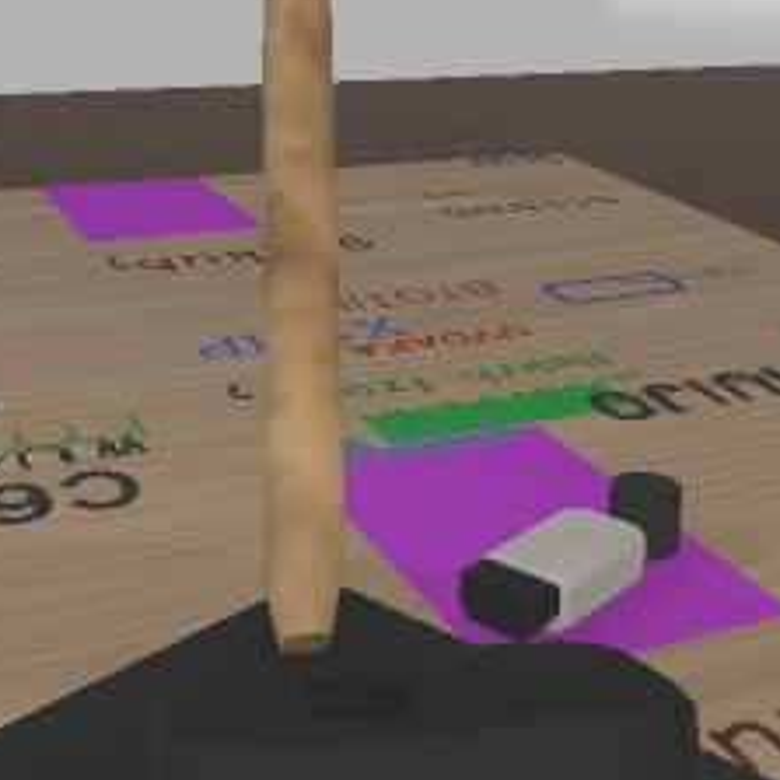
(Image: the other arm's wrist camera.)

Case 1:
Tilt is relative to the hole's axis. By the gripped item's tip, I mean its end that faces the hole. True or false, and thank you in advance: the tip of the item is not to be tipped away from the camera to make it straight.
False
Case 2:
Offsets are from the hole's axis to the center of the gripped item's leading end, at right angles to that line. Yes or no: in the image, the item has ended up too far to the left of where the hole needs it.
Yes
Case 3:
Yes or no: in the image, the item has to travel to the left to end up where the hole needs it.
No
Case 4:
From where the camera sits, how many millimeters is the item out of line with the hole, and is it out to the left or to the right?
3.0 mm, to the left
